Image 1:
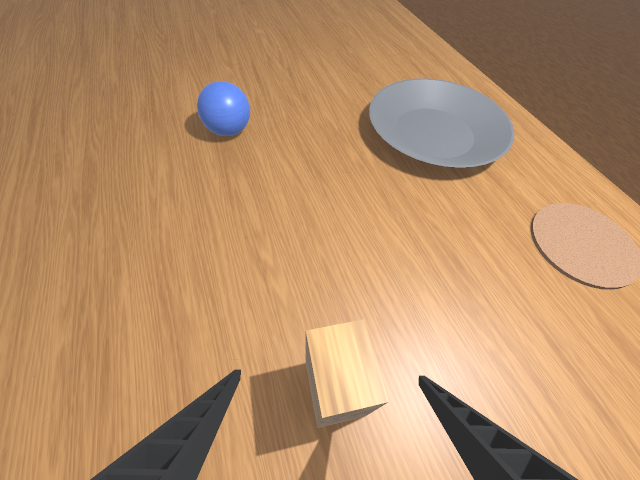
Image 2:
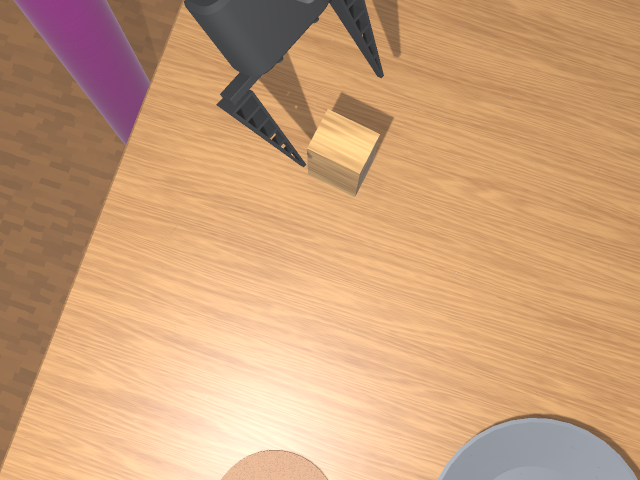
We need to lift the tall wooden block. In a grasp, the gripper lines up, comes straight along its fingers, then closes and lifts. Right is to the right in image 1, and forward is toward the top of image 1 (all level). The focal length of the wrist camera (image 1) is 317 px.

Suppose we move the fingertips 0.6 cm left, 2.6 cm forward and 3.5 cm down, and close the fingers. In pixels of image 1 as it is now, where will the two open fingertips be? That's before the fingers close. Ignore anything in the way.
(247, 339) and (384, 343)

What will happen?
It's held firmly, and lifts cleanly.
